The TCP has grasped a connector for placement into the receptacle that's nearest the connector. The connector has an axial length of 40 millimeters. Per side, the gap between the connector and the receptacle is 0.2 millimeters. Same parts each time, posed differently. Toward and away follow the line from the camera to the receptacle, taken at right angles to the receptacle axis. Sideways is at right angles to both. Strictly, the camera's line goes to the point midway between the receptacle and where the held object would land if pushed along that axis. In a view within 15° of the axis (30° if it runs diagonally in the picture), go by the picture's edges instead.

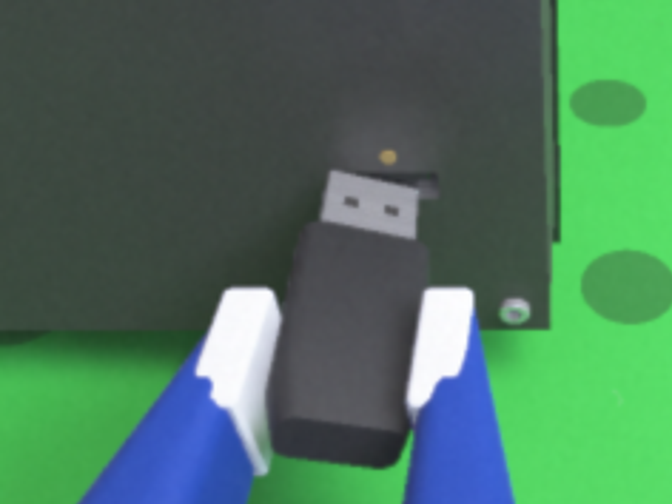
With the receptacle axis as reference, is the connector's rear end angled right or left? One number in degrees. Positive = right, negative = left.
4

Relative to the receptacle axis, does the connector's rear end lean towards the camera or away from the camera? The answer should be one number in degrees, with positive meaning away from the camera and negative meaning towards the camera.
-6

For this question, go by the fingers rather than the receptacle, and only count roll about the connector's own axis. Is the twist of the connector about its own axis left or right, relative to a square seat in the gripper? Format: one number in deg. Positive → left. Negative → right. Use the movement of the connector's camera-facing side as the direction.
-21
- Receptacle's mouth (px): (393, 185)
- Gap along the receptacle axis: 1 mm

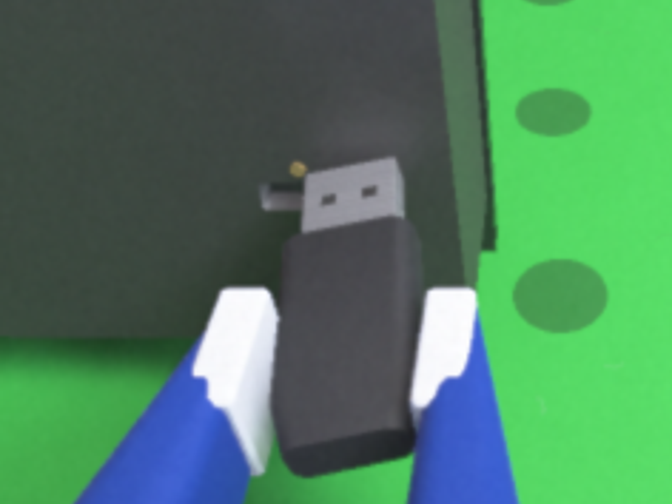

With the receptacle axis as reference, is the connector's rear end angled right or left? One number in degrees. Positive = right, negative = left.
10

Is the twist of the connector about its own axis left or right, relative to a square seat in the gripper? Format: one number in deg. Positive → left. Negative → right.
7
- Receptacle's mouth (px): (305, 197)
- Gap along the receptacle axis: 1 mm

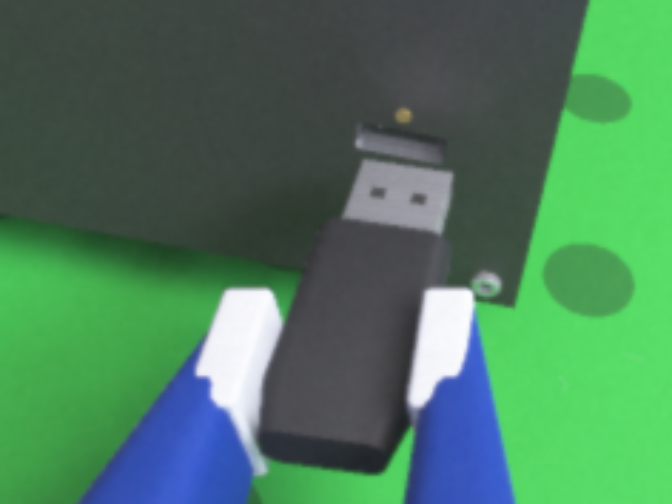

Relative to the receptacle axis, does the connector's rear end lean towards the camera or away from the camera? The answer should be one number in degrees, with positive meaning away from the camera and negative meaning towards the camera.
1

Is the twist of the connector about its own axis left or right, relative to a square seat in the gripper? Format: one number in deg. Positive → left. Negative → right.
-8
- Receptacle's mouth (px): (401, 143)
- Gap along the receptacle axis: 6 mm

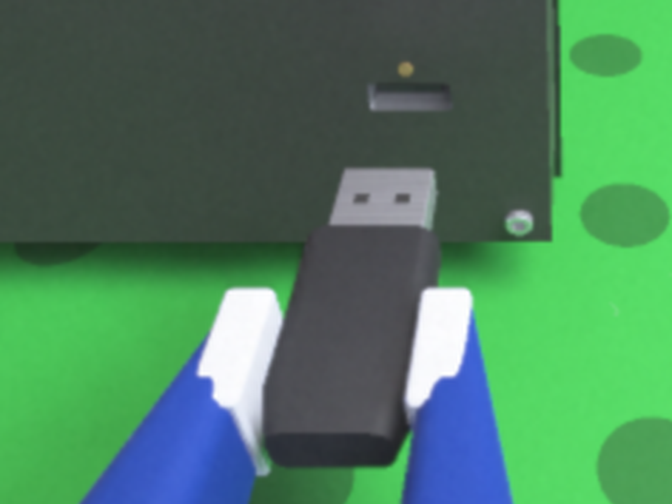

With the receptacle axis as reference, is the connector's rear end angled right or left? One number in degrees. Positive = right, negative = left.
0

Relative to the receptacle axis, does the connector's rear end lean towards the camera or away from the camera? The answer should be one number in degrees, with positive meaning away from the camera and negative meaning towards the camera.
0

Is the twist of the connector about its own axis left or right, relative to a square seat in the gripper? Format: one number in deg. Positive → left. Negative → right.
0
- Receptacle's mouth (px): (409, 97)
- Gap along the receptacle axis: 18 mm
